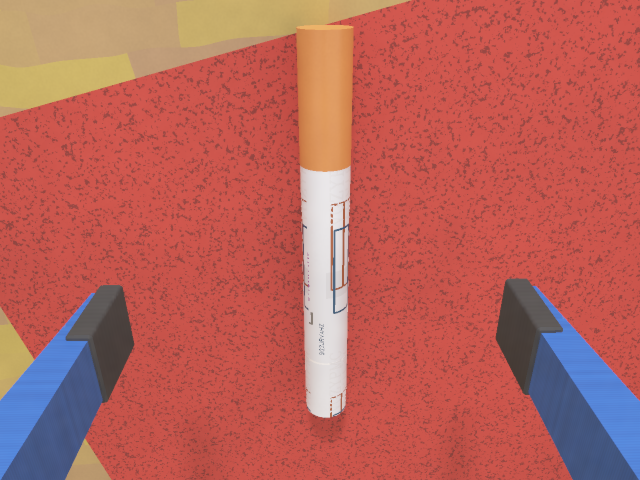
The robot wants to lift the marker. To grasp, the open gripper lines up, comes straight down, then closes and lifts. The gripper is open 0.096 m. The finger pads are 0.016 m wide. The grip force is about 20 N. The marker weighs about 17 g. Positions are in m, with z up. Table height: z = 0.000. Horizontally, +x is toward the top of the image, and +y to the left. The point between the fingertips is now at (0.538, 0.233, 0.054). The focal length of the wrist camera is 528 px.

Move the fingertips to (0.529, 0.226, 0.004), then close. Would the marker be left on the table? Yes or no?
No
